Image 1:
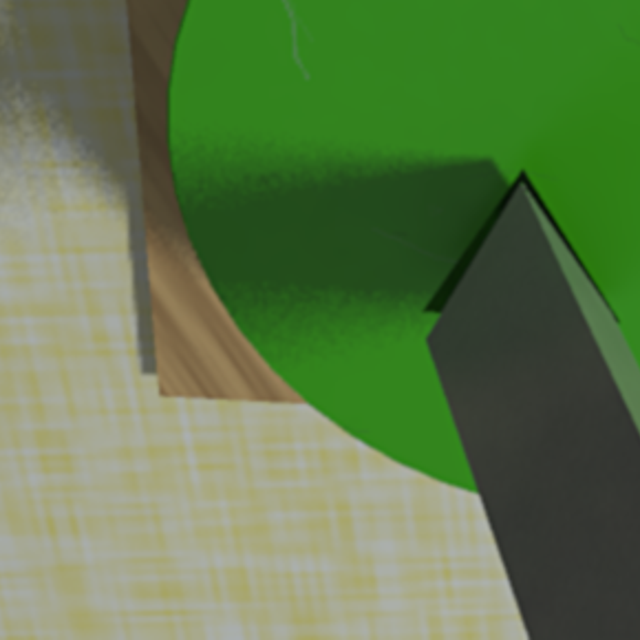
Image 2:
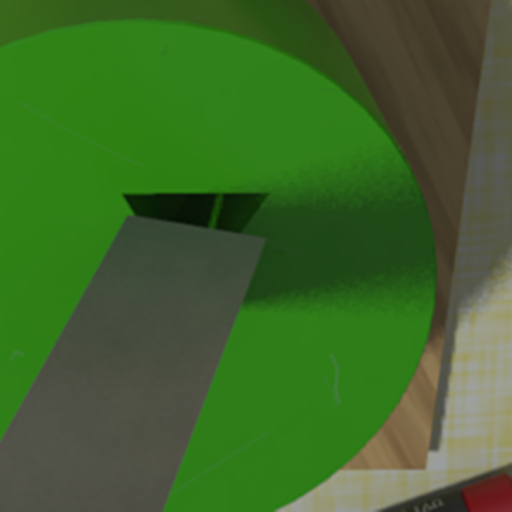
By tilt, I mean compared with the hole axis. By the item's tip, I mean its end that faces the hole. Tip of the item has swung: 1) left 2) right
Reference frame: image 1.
1
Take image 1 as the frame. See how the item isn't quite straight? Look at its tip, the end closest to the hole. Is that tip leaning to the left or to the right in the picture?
Left
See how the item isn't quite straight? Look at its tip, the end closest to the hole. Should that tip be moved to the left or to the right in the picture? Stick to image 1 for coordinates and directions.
Right
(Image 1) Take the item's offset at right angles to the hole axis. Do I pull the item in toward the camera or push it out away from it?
Push it out away from the camera, 2.2 mm.
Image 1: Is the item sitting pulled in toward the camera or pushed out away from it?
Pulled in toward the camera, 2.2 mm.
